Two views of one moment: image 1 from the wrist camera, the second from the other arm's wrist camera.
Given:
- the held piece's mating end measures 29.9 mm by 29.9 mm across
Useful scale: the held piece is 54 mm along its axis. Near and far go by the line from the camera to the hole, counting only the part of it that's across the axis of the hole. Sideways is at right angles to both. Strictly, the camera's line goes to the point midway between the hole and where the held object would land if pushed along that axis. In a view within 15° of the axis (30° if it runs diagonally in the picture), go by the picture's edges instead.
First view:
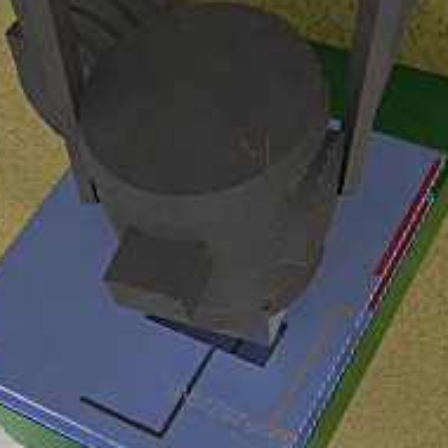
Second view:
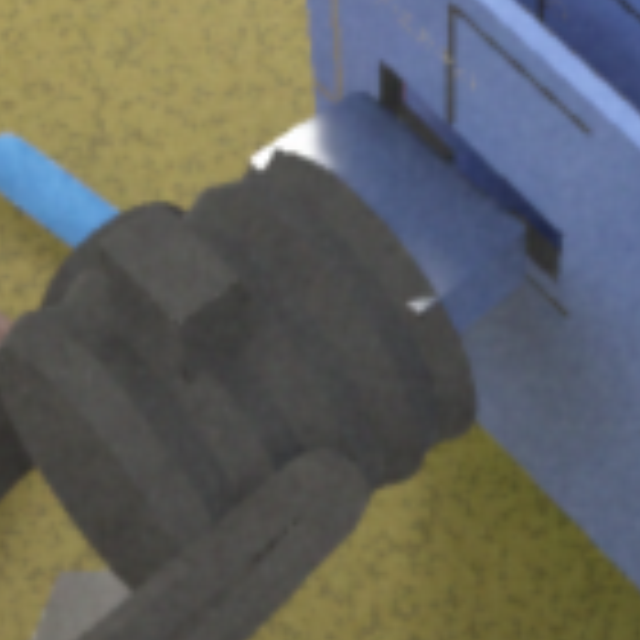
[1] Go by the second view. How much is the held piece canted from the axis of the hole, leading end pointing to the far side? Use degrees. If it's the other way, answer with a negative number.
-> 4

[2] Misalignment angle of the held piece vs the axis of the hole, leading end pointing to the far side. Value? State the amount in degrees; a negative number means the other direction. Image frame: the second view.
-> 4

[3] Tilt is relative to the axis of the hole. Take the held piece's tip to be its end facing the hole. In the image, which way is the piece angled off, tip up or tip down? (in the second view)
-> Tip down

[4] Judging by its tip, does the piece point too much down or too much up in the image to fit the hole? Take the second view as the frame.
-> down

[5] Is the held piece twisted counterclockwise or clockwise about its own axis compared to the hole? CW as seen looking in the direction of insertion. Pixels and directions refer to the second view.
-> Counterclockwise

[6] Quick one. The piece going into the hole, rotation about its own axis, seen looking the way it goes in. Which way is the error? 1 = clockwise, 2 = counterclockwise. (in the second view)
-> 2

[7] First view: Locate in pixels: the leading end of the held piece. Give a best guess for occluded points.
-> (232, 278)

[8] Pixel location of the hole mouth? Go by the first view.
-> (234, 288)

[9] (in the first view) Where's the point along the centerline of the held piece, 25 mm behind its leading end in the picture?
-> (219, 210)

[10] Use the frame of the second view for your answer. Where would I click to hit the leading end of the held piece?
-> (446, 228)

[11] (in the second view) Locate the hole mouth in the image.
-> (466, 209)

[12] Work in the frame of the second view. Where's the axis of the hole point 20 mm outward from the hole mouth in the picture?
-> (344, 306)

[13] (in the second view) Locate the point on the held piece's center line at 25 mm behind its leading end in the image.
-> (290, 344)

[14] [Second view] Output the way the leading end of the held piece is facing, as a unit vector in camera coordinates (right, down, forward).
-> [0.73, -0.49, 0.48]

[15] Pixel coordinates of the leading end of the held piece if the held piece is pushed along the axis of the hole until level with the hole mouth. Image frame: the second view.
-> (467, 212)

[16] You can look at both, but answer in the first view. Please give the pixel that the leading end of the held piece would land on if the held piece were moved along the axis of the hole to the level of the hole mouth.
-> (233, 287)

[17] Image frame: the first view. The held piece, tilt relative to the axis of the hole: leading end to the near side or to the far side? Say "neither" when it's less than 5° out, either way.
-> neither

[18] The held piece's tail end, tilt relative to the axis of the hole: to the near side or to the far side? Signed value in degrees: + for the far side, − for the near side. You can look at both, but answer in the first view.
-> -4

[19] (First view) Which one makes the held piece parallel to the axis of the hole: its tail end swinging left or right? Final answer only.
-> Right

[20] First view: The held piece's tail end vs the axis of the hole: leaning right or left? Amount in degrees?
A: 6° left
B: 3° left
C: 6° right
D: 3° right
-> B
